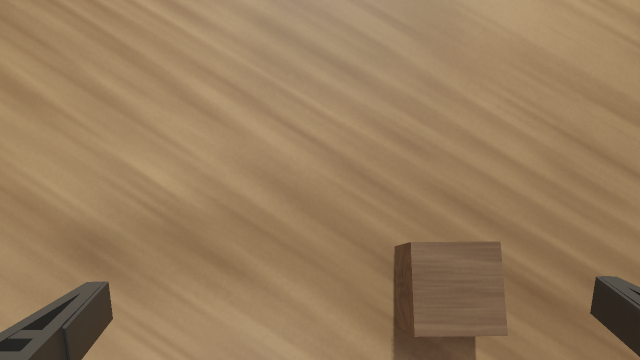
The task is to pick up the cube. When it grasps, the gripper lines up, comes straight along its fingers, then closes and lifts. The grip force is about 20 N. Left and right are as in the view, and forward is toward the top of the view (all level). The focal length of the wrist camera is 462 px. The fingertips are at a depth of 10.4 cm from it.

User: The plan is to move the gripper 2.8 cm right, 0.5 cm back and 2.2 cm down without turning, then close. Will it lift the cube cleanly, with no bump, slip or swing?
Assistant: Yes
